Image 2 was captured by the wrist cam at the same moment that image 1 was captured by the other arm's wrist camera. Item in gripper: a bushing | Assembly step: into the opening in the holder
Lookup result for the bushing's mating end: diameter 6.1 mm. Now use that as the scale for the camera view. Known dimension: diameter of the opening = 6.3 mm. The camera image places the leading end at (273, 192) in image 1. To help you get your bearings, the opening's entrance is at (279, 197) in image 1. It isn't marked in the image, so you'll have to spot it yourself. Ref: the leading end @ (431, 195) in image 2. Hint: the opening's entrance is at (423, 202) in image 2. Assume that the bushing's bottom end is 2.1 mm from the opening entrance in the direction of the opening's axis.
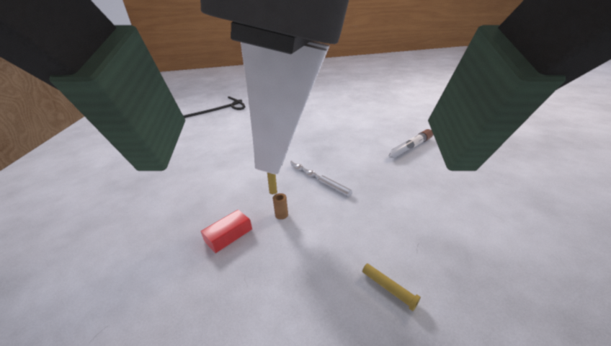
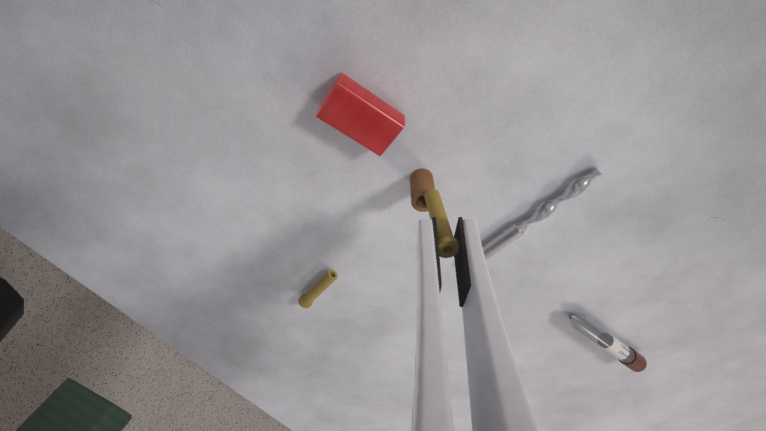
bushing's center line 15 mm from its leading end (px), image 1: (271, 174)
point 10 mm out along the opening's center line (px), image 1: (278, 186)
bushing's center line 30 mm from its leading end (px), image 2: (447, 248)
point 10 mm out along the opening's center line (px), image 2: (425, 217)
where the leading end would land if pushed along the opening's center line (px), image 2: (431, 191)
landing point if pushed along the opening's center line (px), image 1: (273, 194)
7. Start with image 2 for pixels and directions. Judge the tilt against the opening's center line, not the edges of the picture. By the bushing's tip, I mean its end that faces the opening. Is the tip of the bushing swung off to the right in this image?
No.
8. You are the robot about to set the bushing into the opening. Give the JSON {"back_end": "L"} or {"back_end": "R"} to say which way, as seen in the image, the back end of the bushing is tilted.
{"back_end": "R"}
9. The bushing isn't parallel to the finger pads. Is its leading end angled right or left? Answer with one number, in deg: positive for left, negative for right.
6
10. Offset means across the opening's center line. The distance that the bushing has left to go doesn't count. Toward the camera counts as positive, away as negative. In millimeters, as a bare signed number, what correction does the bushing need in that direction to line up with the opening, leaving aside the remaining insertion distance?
-4.7
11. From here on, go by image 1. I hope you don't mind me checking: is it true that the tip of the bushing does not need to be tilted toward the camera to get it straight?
Yes
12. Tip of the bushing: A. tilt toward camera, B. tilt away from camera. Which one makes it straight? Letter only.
B
